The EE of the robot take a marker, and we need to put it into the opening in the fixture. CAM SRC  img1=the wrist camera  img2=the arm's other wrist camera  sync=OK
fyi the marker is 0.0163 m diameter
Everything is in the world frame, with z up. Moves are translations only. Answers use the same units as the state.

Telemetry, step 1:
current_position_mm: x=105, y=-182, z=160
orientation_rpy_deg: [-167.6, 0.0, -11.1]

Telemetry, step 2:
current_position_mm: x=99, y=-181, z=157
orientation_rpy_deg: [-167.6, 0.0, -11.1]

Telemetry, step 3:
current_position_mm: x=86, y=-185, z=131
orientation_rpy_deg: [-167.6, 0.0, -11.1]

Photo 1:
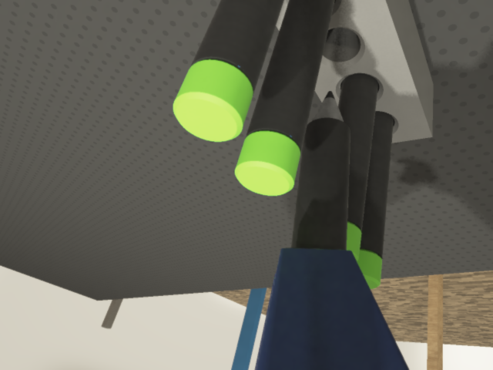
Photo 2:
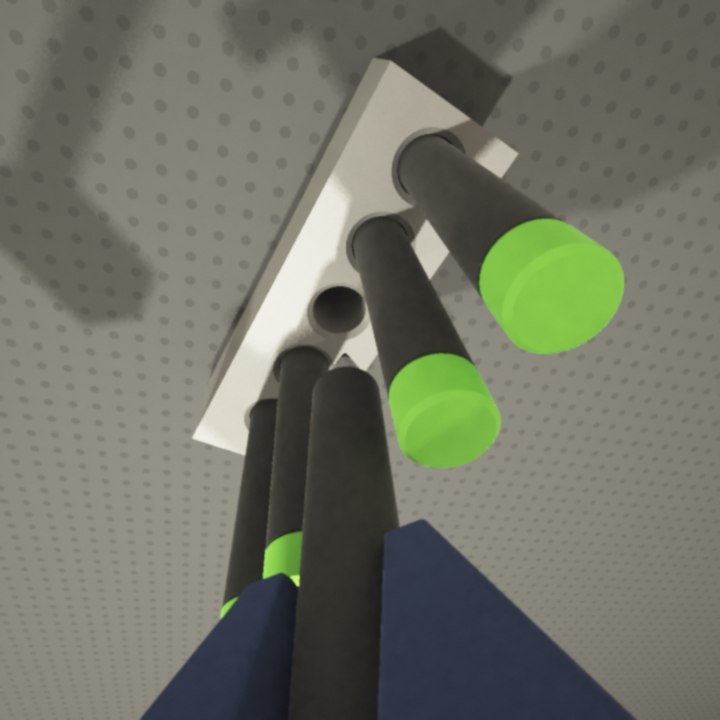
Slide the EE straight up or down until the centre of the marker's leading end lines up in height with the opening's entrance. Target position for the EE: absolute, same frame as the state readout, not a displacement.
x=86, y=-185, z=106
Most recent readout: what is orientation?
[-167.6, 0.0, -11.1]
